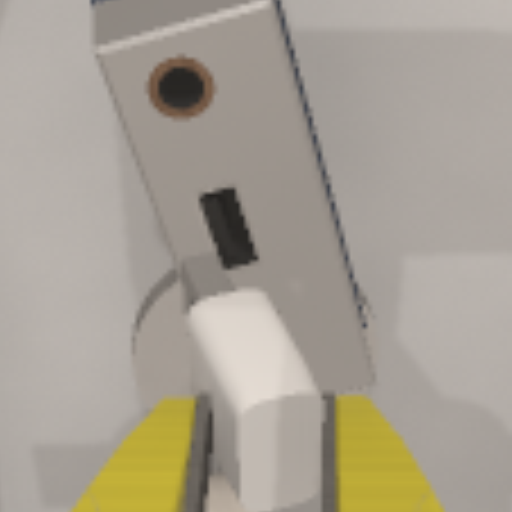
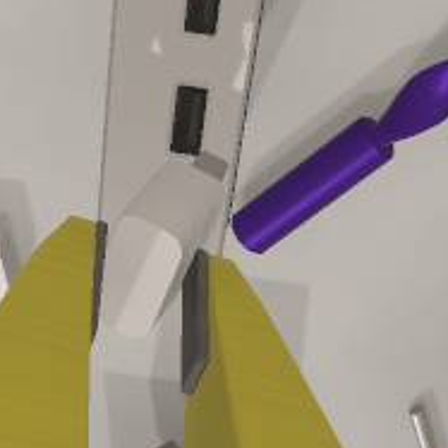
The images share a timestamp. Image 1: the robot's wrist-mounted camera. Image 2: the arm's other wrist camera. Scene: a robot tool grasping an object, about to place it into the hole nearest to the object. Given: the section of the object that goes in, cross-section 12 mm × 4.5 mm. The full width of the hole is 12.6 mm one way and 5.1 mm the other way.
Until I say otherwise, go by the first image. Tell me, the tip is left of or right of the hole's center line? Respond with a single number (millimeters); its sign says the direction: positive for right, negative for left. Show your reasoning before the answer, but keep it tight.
Tip at [200, 292], hole at [228, 229]
Gap along the axis ≈ 16.8 mm
Pushed straight in, it lands at [194, 224]
Its miss has a component of 33.7 px left
Scale that way ≈ 7.36 px/mm
Offset = 33.7 / 7.36 = 4.6 mm
Final answer: -4.6
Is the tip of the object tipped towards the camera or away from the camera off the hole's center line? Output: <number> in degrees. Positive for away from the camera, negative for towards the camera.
-4
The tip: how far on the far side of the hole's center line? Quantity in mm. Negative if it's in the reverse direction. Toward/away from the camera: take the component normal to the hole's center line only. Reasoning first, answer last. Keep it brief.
The first image: tip at [200, 292], hole at [228, 229]
The second image: tip at [202, 188], hole at [188, 120]
Let g be the gap along the axis, d the offset away from the first image's camera, and s the offset to the right in the first image
s ≈ -4.6 mm
In the first image it looks 7.5 mm out along the axis: 0.52 g + 0.85 d + 0.02 s = 7.5
In the second image it looks 9.5 mm out along the axis: 0.47 g - 0.88 d - 0.1 s = 9.5
Solving: g = 16.8 mm, d = -1.3 mm
Final answer: -1.3
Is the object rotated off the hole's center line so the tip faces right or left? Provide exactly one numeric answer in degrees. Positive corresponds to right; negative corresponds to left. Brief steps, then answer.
Tip at [200, 292]
30 mm back along its center line: [278, 448]
If it were straight, that would be at [213, 448]
The difference has a component of 64.9 px right
At about 9.27 px/mm, that's 64.9 / 9.27 = 7.0 mm
Its rear end leans asin(7.0 / 30) = 13° that way, so its tip points left
Final answer: -13
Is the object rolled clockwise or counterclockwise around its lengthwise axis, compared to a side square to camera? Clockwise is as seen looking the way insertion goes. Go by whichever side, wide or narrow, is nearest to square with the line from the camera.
clockwise
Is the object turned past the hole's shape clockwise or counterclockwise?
clockwise
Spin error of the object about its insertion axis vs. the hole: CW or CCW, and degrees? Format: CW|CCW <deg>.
CW 13
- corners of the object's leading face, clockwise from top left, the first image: [179, 257], [215, 250], [219, 326], [185, 333]
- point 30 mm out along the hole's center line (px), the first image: [245, 360]
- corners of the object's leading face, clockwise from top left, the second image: [203, 148], [230, 162], [202, 226], [176, 213]
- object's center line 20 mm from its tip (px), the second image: [160, 242]
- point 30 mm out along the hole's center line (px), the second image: [166, 218]
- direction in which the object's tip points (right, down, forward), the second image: [0.32, -0.41, 0.85]
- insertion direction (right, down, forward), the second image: [0.12, -0.55, 0.83]
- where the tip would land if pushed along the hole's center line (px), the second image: [212, 136]
